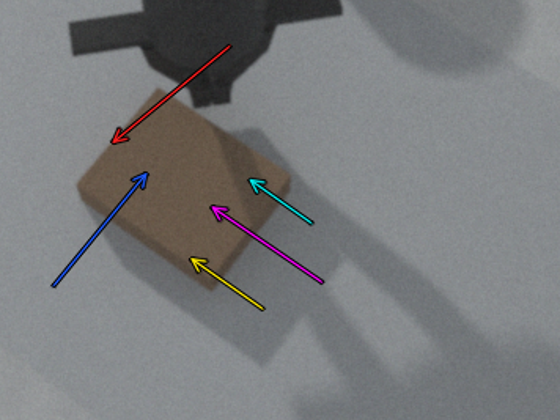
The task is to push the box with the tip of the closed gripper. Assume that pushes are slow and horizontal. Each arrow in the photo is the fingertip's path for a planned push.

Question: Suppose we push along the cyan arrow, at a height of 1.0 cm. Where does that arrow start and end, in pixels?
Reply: From [311, 223] to [250, 180]

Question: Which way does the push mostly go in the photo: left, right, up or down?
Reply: left

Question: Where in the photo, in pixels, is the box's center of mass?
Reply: [184, 187]

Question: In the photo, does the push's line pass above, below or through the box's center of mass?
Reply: Above it

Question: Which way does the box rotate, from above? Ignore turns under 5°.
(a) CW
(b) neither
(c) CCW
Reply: c
